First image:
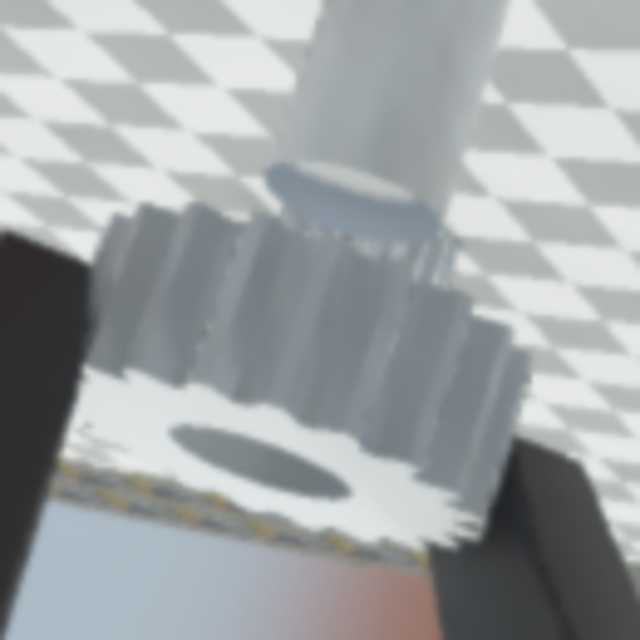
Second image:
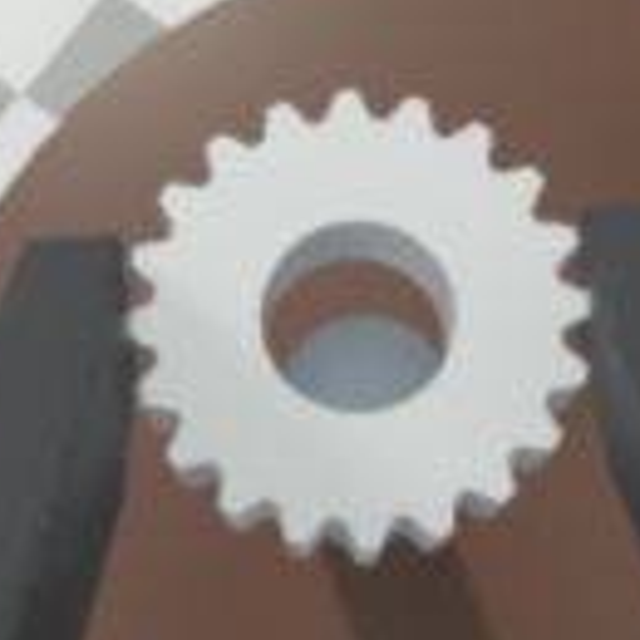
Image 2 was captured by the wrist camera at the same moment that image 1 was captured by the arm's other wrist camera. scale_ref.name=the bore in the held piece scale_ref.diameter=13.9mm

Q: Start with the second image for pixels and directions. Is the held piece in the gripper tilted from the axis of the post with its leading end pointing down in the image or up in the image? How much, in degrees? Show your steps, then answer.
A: Leading end at [355, 347]
10 mm back along its center line: [357, 322]
If it were straight, that would be at [355, 322]
The difference has a component of 0.1 px up in the image
At about 13.72 px/mm, that's 0.1 / 13.72 = 0.0 mm
Its rear end leans asin(0.0 / 10) = 0° that way
Answer: 0°

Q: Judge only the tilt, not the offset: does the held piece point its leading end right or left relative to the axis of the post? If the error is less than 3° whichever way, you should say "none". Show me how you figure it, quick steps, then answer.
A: Leading end at [355, 347]
10 mm back along its center line: [357, 322]
If it were straight, that would be at [355, 322]
The difference has a component of 2.6 px right
At about 14.03 px/mm, that's 2.6 / 14.03 = 0.2 mm
Its rear end leans asin(0.2 / 10) = 1° that way, so its leading end points left
Answer: none

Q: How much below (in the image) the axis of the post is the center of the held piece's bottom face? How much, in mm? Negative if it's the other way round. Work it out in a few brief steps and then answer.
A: Leading end at [355, 347], post at [365, 400]
Gap along the axis ≈ 7.2 mm
Pushed straight on, it lands at [354, 362]
Its miss has a component of 37.8 px up in the image
Scale that way ≈ 12.43 px/mm
Offset = 37.8 / 12.43 = 3.0 mm
Answer: -3.0
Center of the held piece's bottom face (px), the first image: [315, 305]
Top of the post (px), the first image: [352, 204]
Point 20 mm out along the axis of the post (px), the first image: [267, 461]
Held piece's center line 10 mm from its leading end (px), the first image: [271, 432]
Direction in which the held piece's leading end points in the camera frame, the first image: [0.34, -0.86, 0.37]
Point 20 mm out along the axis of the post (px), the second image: [367, 357]
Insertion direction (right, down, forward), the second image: [0.06, 0.35, 0.93]
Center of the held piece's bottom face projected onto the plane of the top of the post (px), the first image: [344, 217]
